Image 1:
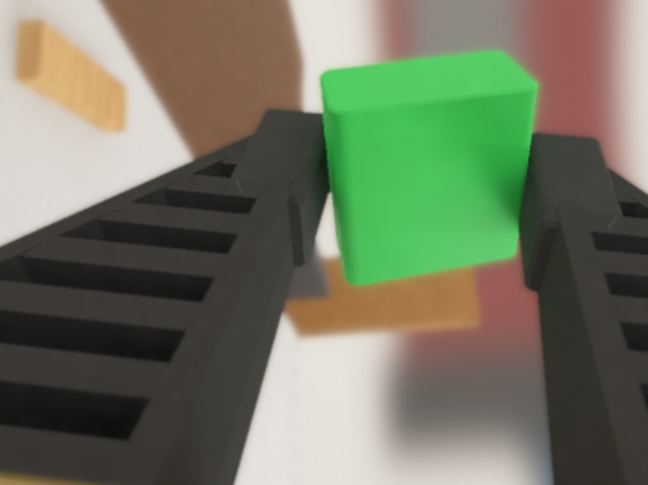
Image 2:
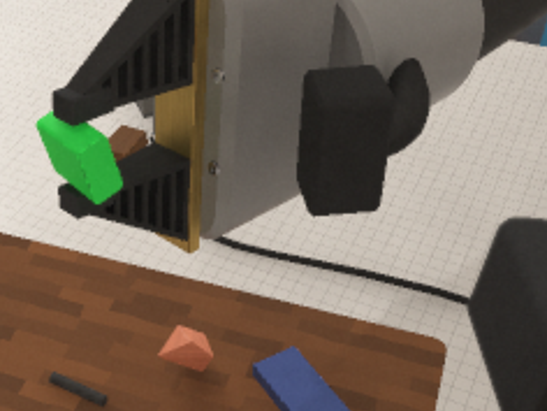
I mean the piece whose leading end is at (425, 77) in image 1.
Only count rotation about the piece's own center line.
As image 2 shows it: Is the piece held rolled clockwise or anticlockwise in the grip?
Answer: anticlockwise
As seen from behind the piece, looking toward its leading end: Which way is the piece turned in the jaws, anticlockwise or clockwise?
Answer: clockwise
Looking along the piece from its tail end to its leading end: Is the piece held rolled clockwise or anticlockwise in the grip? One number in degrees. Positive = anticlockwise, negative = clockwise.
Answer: -19
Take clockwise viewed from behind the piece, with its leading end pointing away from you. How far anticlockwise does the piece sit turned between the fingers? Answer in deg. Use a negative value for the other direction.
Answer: -19
